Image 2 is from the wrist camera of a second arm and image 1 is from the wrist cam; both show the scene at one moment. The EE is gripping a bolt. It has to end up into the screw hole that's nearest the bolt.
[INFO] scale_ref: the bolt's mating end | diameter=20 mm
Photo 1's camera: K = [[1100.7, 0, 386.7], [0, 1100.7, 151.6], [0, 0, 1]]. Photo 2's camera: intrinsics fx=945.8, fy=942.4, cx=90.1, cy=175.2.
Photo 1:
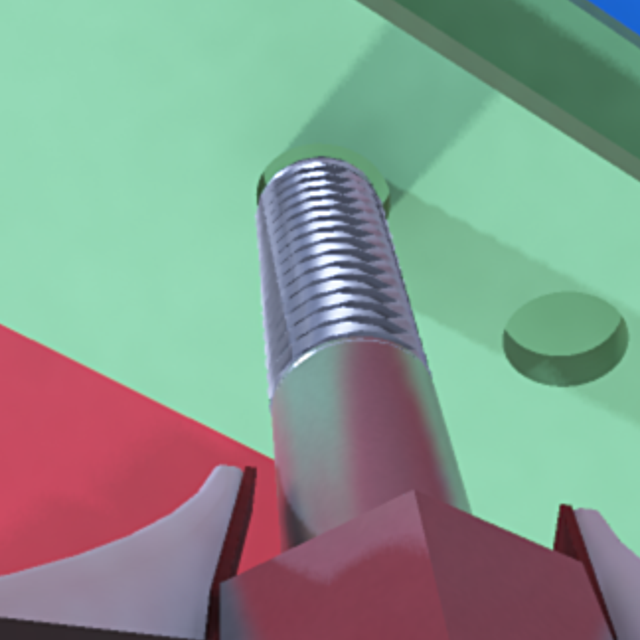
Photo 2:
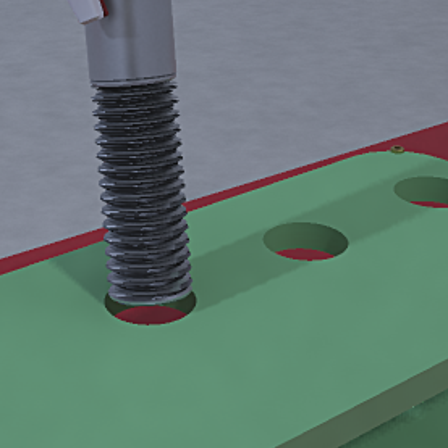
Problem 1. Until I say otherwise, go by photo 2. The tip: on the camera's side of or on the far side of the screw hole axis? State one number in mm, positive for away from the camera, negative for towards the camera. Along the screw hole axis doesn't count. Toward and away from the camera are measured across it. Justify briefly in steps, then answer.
Photo 2: tip at (150, 293), screw hole at (150, 300)
Photo 1: tip at (318, 210), screw hole at (323, 201)
Let g be the gap along the axis, d the offset away from photo 2's camera, and s the offset to the right in photo 2
s ≈ 0.2 mm
In photo 2 it looks 1.5 mm out along the axis: 0.86 g + 0.52 d = 1.5
In photo 1 it looks -0.5 mm across the axis (right is positive): 0.86 d + 0.51 s = -0.5
Solving: g = 2.2 mm, d = -0.7 mm
Answer: -0.7
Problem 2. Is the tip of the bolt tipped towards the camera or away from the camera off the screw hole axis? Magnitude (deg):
Towards, 13°
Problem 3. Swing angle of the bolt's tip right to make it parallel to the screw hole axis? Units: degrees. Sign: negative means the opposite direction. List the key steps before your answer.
Tip at (150, 293)
50 mm back along its center line: (133, 77)
If it were straight, that would be at (145, 87)
The difference has a component of 12.2 px left
At about 4.65 px/mm, that's 12.2 / 4.65 = 2.6 mm
Its rear end leans asin(2.6 / 50) = 3° that way, so its tip points right
Answer: -3
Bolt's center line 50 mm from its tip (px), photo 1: (354, 407)
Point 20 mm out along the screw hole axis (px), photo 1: (309, 279)
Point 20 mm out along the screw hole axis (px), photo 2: (148, 223)
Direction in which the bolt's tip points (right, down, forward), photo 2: [0.09, 0.98, 0.18]
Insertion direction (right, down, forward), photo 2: [0.05, 0.92, 0.40]
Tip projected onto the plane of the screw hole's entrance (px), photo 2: (150, 301)
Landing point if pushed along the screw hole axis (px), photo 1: (320, 203)
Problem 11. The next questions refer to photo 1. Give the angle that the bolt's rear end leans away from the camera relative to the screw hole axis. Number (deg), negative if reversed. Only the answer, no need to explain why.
-9
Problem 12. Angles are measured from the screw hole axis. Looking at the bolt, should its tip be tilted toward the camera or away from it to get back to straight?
toward
